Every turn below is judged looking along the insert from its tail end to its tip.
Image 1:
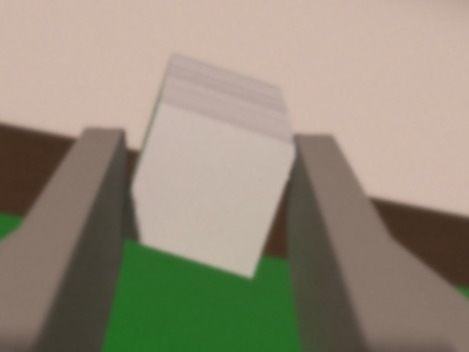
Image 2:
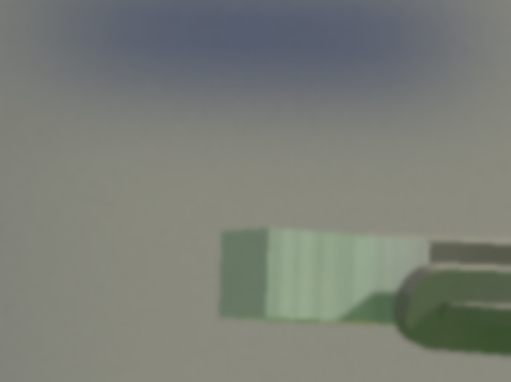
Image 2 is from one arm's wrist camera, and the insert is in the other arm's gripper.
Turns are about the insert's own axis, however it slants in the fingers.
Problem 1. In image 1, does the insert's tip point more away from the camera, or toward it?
Away
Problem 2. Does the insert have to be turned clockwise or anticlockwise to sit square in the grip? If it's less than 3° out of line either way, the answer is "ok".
Anticlockwise
